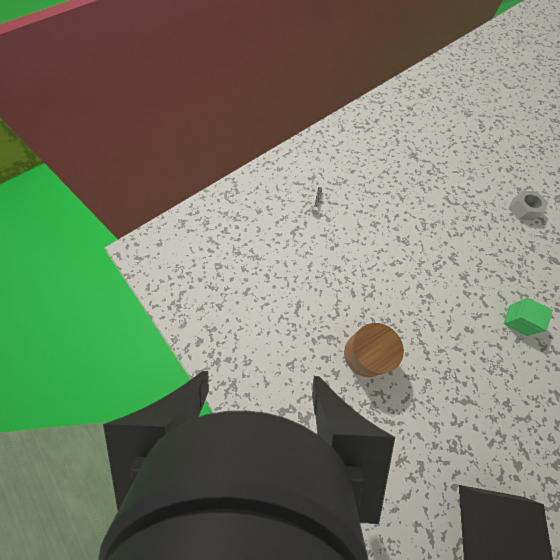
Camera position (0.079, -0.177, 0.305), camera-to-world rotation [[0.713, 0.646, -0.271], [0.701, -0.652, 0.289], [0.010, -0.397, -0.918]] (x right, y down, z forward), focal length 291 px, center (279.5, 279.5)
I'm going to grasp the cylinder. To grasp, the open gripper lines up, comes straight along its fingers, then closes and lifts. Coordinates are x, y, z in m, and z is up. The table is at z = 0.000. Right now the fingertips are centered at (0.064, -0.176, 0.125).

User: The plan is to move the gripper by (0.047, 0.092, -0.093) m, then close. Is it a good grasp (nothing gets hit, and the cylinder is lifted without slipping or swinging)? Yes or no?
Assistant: Yes

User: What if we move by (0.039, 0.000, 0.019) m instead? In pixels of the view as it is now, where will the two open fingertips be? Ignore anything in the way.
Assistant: (251, 436) and (376, 442)

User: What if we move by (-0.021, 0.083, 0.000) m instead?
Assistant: (282, 268) and (370, 271)
